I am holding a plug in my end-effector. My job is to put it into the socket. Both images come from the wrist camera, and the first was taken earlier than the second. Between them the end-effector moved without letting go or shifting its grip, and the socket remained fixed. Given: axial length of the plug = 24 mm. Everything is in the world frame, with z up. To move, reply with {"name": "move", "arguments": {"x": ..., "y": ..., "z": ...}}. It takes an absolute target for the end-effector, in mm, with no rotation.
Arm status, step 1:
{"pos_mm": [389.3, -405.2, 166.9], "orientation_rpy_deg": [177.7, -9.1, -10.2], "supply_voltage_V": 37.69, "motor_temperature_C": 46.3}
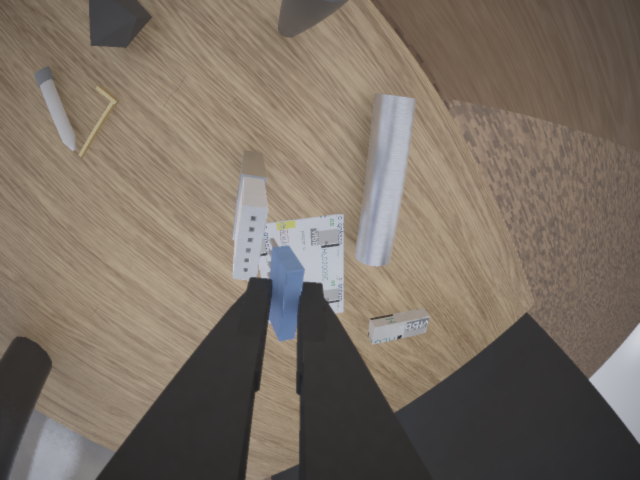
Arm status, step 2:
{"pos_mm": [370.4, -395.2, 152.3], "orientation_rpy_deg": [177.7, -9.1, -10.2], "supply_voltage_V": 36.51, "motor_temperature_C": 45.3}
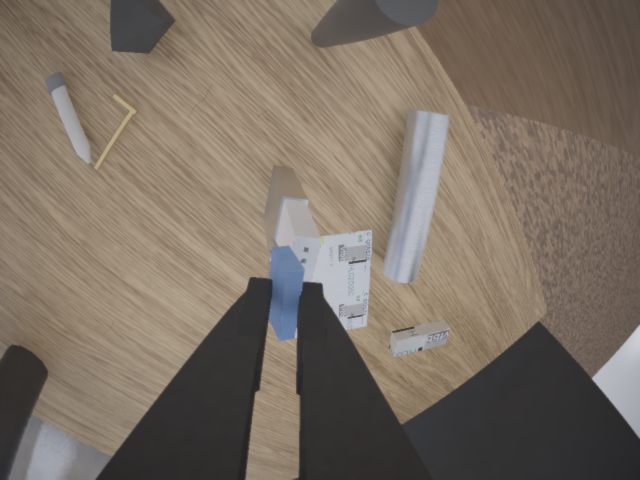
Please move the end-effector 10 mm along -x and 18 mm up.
{"name": "move", "arguments": {"x": 360.4, "y": -395.2, "z": 170.3}}
